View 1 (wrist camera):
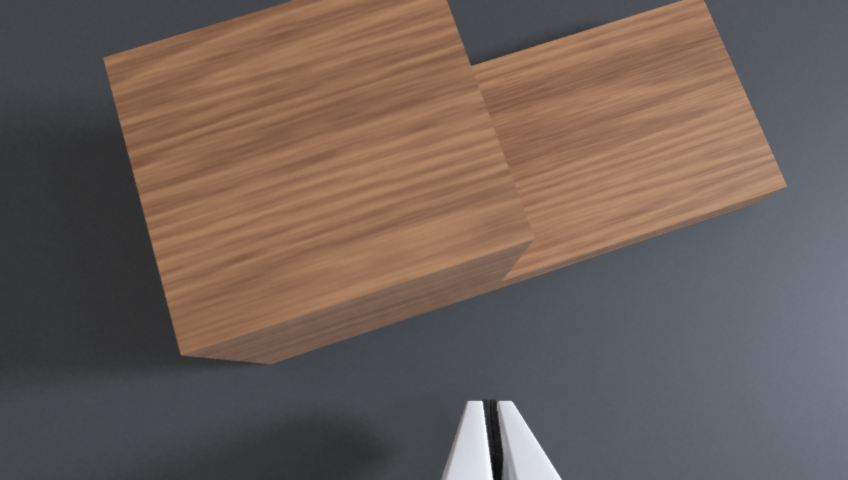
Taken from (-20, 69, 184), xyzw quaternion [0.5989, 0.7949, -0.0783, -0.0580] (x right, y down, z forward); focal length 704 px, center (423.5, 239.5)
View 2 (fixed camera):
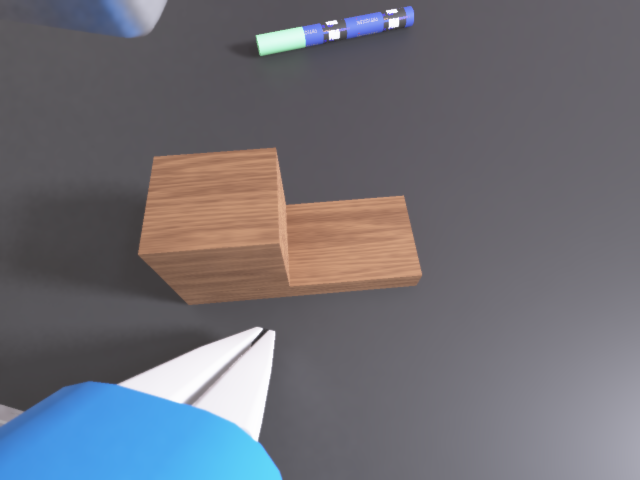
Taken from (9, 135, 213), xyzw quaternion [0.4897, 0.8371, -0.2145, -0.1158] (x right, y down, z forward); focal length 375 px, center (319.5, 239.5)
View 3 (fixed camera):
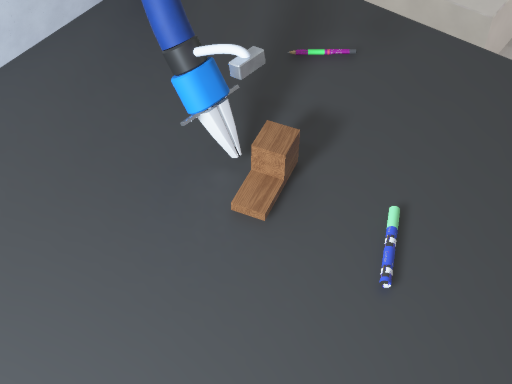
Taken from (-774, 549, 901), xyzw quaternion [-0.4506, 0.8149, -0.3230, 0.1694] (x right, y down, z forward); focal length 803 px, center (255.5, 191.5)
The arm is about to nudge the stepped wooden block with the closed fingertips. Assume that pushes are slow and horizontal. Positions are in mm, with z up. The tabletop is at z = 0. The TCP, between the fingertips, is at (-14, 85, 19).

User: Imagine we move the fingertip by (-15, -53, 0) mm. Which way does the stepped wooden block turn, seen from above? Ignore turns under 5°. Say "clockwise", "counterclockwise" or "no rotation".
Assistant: clockwise
